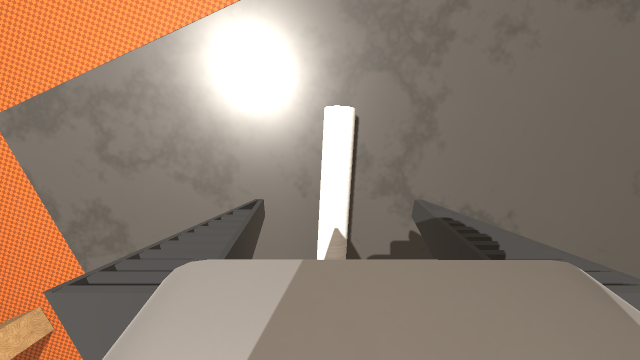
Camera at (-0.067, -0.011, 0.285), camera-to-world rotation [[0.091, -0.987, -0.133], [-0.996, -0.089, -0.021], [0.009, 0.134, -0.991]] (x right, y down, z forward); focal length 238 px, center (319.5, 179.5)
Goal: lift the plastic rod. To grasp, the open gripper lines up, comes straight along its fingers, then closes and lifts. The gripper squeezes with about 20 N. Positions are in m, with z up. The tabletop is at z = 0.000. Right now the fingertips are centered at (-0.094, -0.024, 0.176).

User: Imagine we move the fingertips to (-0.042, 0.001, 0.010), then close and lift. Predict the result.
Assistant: A finger hits the plastic rod on the way in.

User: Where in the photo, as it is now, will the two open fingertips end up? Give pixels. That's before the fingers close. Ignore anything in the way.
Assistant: (277, 123) and (339, 124)
